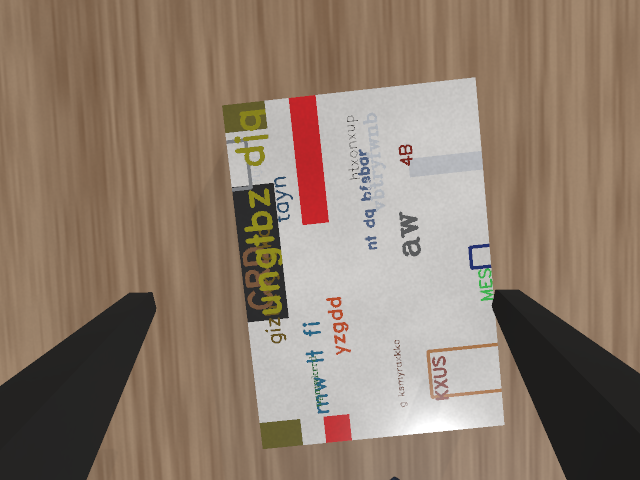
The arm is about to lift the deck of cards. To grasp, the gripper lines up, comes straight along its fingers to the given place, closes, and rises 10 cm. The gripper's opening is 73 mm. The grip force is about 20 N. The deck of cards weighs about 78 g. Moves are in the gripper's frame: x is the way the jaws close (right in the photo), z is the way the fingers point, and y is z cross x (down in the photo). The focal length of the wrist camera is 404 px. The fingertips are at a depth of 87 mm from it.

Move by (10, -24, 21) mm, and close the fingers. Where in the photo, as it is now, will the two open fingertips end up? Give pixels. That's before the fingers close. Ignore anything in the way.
(209, 162) and (521, 159)

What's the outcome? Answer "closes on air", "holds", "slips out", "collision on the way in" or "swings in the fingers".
closes on air
